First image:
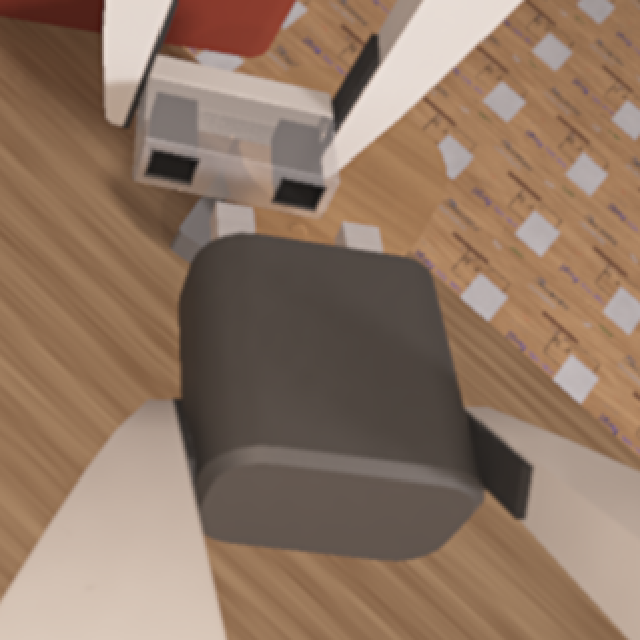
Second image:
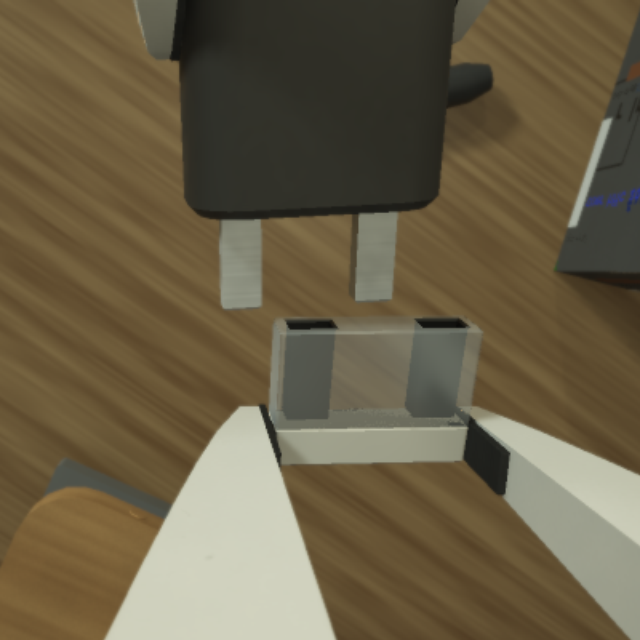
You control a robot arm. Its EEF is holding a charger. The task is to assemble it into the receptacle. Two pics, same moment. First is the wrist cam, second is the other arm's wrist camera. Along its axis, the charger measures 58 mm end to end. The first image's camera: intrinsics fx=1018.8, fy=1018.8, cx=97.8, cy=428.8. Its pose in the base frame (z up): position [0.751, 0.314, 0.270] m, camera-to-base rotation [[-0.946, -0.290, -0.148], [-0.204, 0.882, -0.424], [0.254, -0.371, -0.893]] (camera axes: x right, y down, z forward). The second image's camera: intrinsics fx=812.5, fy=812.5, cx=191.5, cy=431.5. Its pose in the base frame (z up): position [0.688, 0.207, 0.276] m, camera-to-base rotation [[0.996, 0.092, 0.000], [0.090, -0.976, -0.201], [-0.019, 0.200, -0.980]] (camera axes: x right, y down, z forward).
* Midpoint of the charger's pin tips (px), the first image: [293, 221]
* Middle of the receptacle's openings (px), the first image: [235, 181]
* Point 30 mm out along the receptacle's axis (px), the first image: [237, 312]
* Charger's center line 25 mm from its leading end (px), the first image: [308, 331]
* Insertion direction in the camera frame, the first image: [0.07, -0.80, 0.60]
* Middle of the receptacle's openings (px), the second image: [376, 323]
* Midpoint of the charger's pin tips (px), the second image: [305, 303]
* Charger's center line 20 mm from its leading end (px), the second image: [308, 180]
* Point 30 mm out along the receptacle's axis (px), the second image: [396, 131]
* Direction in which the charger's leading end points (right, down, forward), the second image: [0.04, 0.91, 0.42]
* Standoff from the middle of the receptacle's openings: 2 mm
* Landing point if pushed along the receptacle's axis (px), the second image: [304, 317]
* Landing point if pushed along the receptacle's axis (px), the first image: [293, 211]
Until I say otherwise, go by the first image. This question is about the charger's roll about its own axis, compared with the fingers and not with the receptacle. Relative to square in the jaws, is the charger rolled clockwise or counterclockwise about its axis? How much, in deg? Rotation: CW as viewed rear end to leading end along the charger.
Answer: 10° clockwise
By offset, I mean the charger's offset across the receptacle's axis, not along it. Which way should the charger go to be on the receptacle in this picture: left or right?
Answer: left
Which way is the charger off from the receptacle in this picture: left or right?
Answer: right
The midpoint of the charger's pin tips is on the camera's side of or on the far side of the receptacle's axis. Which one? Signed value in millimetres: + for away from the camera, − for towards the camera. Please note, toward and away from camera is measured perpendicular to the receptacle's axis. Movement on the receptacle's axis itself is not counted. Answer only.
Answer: +7
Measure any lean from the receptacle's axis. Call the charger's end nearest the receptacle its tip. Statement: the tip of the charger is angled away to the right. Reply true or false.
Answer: false
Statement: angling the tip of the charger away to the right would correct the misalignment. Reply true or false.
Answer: true
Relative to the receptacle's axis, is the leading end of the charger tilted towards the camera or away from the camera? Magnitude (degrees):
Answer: 1° towards
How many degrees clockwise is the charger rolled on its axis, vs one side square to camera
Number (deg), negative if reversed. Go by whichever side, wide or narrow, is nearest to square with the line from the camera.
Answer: +24
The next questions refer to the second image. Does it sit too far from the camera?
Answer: Yes.
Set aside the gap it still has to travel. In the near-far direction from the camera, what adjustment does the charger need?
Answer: Move it nearer the camera.
